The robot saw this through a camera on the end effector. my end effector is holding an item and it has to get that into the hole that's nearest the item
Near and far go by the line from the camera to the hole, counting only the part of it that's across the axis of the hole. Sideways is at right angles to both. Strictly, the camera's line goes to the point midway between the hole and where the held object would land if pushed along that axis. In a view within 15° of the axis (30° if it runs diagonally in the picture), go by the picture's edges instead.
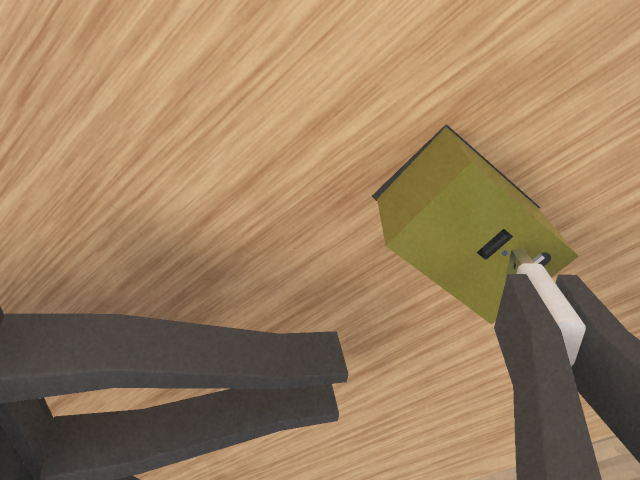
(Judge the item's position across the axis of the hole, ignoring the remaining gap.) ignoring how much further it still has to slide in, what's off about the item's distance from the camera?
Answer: it's too far

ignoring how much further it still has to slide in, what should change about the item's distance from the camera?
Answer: make it closer

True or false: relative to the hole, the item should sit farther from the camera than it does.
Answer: False

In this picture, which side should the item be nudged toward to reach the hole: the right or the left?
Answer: It should be nudged toward the left.

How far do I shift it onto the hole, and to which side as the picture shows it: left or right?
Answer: 2.3 mm to the left

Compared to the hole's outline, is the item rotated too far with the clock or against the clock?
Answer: against
